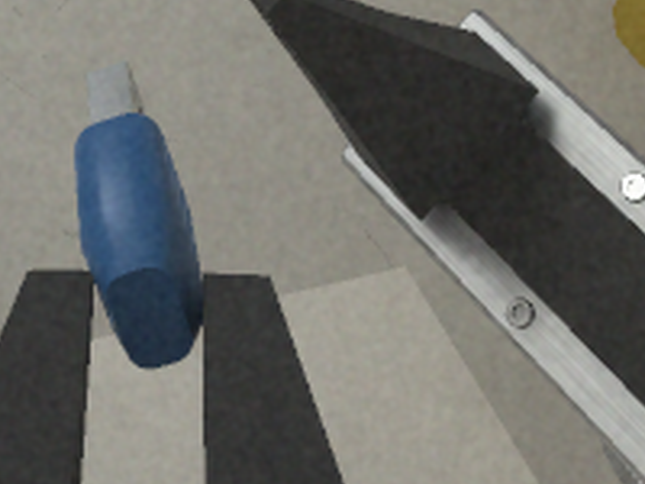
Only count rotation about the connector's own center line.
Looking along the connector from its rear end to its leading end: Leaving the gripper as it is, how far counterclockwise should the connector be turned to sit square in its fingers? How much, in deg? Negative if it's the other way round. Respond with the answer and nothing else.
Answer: -19
